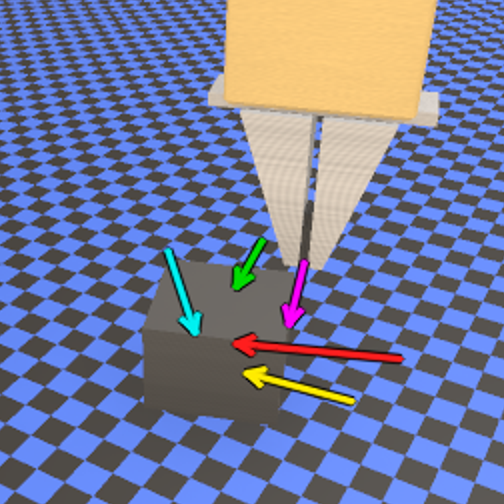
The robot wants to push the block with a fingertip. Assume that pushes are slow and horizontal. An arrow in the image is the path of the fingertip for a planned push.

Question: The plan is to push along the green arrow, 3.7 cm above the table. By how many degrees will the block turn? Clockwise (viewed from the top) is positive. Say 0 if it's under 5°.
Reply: 0
